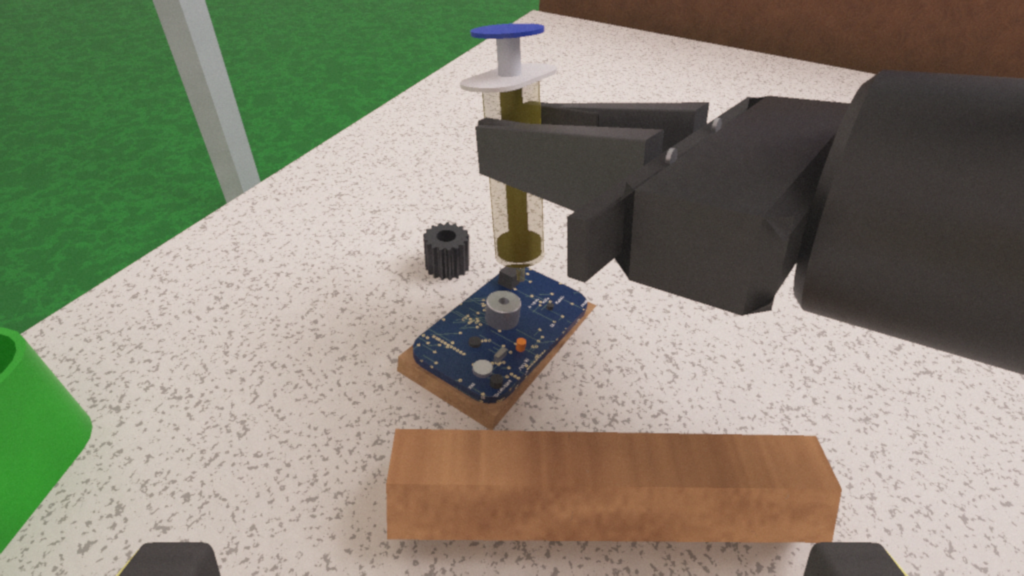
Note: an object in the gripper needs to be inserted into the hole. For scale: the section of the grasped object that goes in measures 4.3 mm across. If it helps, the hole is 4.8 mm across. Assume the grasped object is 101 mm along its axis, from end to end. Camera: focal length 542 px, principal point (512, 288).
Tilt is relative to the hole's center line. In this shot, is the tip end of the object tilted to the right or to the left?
It's tilted to the right.

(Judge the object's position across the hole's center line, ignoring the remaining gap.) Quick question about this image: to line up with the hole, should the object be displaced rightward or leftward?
It should be displaced leftward.

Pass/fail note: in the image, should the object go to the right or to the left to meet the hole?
To the left

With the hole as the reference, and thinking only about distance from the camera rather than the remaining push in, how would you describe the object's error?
Further from the camera than the target

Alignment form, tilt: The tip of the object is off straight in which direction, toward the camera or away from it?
The tip is off straight by 5° toward the camera.
